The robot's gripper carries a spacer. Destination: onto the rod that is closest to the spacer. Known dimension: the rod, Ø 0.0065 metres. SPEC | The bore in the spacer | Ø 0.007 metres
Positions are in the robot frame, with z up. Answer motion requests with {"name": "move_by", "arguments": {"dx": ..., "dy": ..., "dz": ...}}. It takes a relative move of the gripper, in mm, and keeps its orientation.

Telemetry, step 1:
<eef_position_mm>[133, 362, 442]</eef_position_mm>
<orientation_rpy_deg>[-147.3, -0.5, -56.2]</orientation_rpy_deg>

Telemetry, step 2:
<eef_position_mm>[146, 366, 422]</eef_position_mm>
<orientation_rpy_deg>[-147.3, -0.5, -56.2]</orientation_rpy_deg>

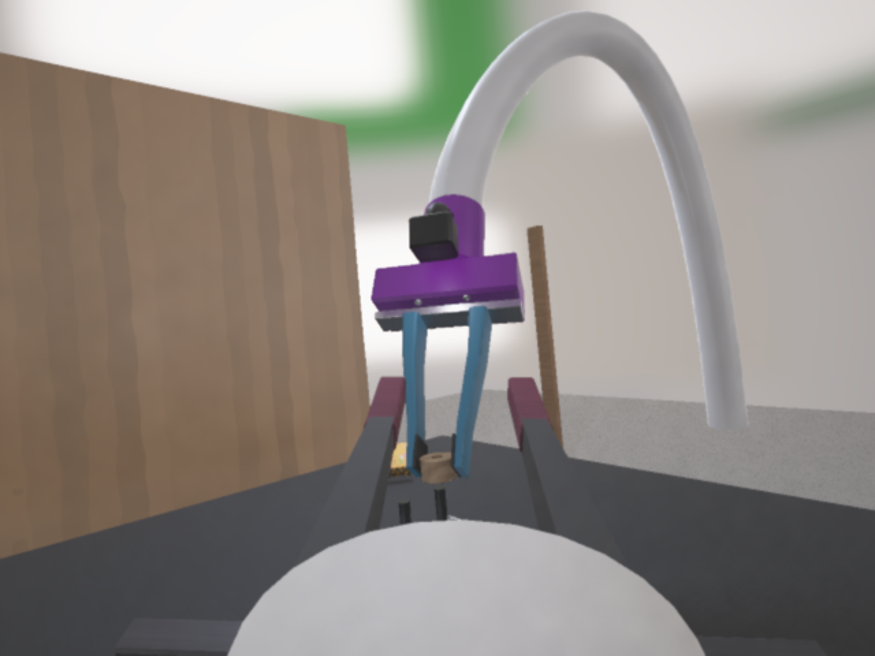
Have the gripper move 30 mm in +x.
{"name": "move_by", "arguments": {"dx": 30, "dy": 0, "dz": 0}}
